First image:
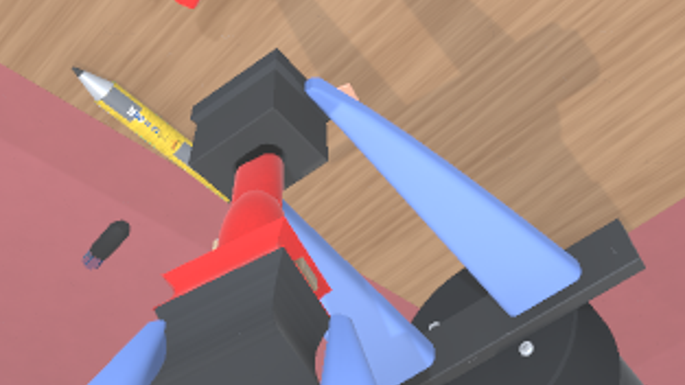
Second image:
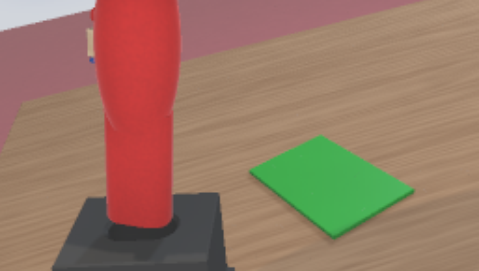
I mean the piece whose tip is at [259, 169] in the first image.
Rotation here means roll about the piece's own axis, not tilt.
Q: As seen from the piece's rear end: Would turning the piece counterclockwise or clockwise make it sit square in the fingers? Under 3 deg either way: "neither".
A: Clockwise
